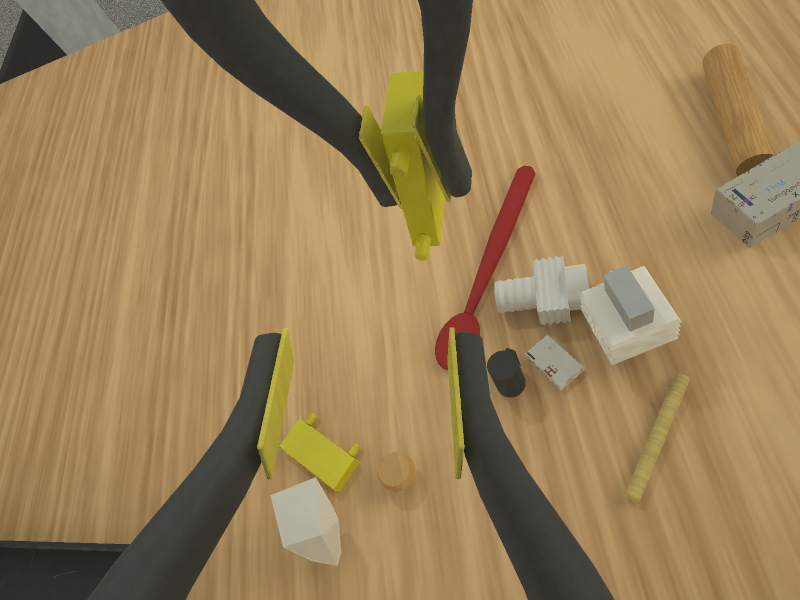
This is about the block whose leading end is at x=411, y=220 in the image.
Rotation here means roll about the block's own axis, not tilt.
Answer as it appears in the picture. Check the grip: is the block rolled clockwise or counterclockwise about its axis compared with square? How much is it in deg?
Clockwise, 10°
